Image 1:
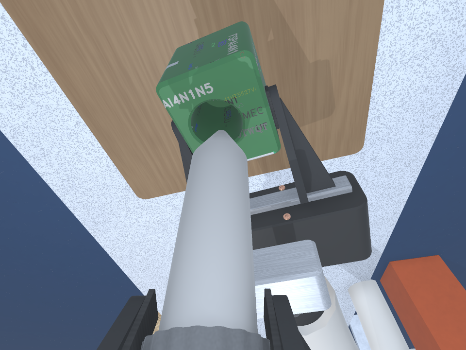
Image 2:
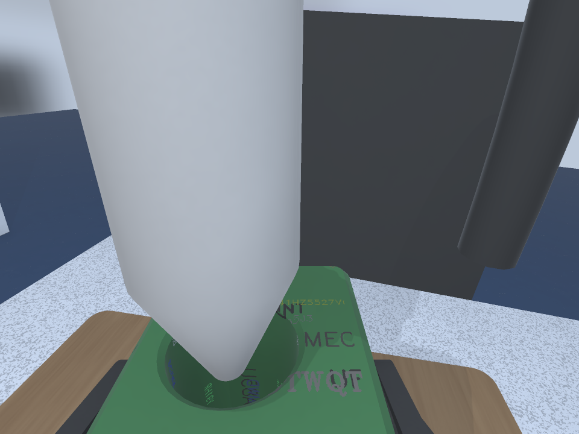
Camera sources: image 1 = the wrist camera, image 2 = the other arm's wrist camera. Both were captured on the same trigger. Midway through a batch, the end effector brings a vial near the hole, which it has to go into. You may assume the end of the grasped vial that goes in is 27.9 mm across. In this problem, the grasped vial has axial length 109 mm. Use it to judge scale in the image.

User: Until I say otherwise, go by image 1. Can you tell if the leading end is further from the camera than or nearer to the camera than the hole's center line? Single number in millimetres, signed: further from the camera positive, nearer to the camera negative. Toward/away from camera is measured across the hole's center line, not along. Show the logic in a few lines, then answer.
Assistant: Image 1: leading end at (221, 135), hole at (216, 125)
Image 2: leading end at (228, 365), hole at (233, 340)
Let g be the gap along the axis, d the offset away from image 1's camera, and s the offset to the right in image 1
s ≈ 3.0 mm
In image 1 it looks 5.0 mm out along the axis: 0.53 g + 0.85 d - 0.02 s = 5.0
In image 2 it looks -4.5 mm out along the axis: 0.7 g - 0.55 d - 0.45 s = -4.5
Solving: g = 0.1 mm, d = 5.9 mm
So: 5.9

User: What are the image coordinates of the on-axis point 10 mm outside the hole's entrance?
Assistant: (215, 135)

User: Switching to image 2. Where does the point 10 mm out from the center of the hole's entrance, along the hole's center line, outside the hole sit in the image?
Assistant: (229, 304)

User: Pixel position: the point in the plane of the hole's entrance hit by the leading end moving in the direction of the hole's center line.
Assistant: (228, 366)

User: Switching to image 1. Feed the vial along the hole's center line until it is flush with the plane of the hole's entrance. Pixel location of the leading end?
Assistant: (221, 134)

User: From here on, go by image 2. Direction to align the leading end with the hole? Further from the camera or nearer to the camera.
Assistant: further
